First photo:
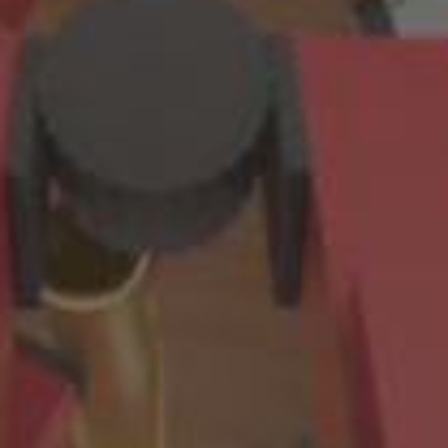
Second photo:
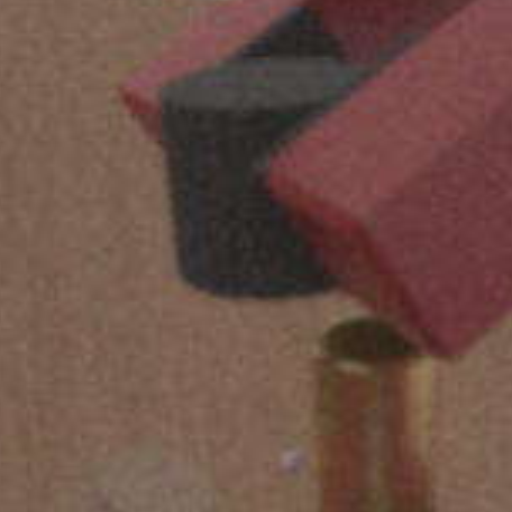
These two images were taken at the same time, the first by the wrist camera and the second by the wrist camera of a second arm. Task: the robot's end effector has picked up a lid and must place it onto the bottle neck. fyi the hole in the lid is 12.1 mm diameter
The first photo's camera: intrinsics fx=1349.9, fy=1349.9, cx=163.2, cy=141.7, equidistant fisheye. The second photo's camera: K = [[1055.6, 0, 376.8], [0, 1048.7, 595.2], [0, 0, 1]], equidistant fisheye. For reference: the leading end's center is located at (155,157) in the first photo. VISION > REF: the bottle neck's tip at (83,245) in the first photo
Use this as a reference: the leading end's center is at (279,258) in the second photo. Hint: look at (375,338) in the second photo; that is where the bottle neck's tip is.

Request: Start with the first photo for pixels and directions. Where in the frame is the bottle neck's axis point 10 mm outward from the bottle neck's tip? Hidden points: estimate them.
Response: (76,210)
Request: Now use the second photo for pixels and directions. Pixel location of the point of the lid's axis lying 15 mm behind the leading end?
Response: (268,93)
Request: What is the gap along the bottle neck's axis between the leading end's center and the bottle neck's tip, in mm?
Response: 6.6 mm
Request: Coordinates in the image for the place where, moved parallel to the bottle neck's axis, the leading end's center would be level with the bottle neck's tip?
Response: (283,325)
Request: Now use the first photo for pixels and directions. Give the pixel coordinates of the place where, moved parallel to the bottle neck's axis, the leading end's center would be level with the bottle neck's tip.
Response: (155,183)
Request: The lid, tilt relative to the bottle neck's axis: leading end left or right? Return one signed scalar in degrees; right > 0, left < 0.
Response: 0
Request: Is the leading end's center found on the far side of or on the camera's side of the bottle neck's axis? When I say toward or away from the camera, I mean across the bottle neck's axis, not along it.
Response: far side
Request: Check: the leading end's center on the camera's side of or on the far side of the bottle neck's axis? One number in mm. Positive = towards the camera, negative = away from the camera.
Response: -5.1
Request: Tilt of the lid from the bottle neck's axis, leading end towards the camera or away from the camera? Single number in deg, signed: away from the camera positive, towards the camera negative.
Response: -1
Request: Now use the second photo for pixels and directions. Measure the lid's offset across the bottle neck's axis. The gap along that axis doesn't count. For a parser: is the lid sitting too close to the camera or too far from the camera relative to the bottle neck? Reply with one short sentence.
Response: It is too far from the camera.
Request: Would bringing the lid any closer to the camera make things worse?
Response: No
